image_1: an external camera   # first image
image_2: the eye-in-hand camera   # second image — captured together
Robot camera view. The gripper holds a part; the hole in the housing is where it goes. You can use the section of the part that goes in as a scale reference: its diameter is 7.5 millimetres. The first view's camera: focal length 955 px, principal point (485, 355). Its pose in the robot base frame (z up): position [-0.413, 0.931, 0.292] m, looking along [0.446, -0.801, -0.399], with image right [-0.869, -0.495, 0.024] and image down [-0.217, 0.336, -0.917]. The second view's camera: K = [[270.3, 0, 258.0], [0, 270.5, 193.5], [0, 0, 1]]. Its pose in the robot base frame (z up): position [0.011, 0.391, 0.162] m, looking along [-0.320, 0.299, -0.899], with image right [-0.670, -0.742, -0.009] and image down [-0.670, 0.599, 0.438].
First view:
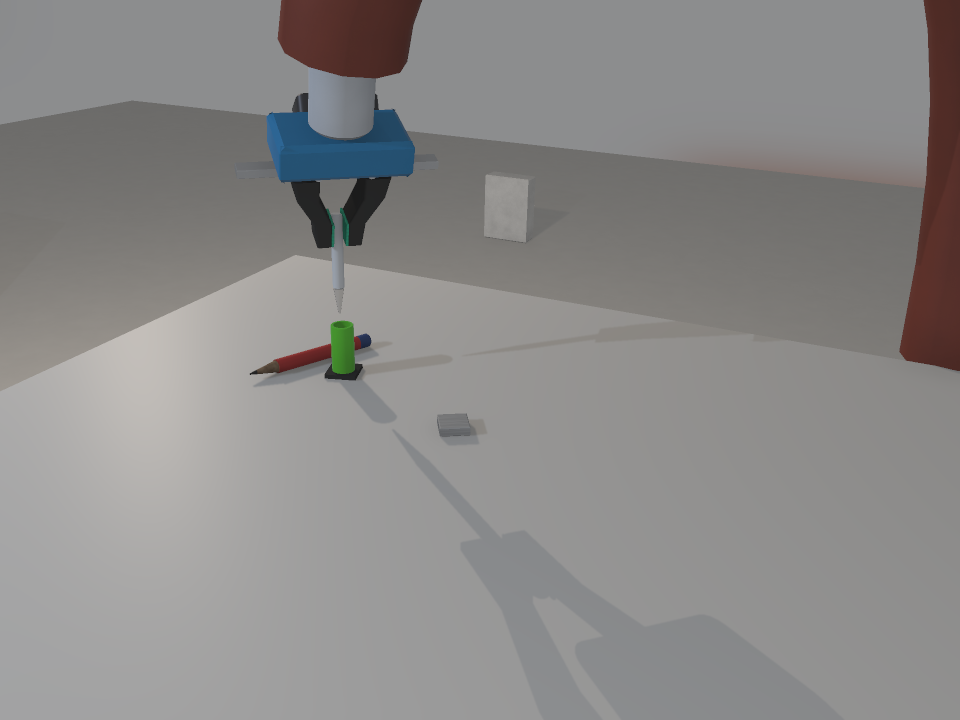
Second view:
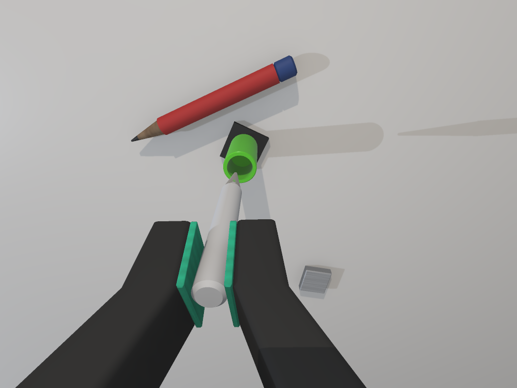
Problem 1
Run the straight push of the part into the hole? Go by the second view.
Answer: Yes. It's lined up and straight, so slide it straight in.

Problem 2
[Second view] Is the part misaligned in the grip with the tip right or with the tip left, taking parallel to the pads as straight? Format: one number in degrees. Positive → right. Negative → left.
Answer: 0
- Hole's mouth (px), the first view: (342, 324)
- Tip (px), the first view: (339, 313)
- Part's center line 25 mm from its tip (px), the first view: (338, 279)
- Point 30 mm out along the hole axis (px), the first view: (340, 284)
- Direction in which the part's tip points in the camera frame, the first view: [-0.03, 0.92, 0.40]
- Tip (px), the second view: (235, 173)
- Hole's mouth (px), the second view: (239, 167)
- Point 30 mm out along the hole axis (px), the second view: (234, 195)
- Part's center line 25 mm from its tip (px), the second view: (230, 198)
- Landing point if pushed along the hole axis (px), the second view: (237, 167)
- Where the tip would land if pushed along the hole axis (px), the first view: (340, 324)
